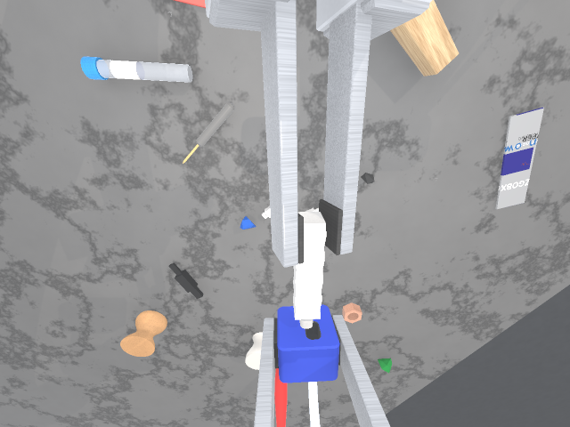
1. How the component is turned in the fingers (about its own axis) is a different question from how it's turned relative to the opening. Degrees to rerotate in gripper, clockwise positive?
-18.2°
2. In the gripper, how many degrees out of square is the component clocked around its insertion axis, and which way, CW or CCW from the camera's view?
18.2° CW
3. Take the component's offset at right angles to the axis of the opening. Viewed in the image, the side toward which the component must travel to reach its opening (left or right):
Right
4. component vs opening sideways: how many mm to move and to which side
2.6 mm, right
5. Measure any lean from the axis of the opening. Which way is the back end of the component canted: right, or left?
It's canted right.
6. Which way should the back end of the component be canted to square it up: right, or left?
It should be canted left.
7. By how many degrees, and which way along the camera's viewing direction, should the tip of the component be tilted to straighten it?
3.6° toward the camera
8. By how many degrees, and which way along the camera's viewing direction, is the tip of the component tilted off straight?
3.6° away from the camera
